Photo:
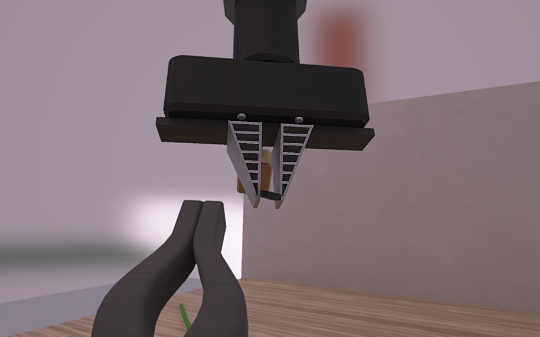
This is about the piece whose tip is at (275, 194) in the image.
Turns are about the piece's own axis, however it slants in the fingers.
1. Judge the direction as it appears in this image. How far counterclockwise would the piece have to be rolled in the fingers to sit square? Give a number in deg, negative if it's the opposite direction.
12
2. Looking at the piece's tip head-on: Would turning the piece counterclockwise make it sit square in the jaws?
yes
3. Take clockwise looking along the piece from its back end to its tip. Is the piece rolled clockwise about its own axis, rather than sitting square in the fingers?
no
